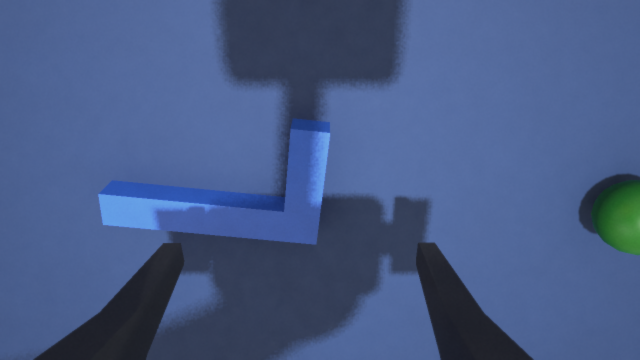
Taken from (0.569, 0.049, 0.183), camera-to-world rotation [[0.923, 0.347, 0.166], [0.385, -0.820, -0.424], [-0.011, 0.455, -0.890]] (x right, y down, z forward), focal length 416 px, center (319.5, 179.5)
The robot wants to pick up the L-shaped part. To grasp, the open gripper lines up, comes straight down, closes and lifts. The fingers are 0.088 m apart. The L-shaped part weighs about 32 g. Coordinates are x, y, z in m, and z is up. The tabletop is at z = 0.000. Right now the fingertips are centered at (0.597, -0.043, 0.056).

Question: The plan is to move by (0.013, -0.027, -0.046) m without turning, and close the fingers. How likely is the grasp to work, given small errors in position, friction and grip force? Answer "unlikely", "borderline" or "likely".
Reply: unlikely

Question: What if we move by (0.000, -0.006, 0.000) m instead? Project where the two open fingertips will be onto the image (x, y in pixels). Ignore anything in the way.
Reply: (178, 264) and (408, 264)

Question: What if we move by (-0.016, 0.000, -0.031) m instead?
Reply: (168, 197) and (370, 197)

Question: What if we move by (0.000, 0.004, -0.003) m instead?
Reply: (187, 240) and (419, 240)

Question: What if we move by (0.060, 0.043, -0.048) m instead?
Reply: (363, 160) and (556, 160)
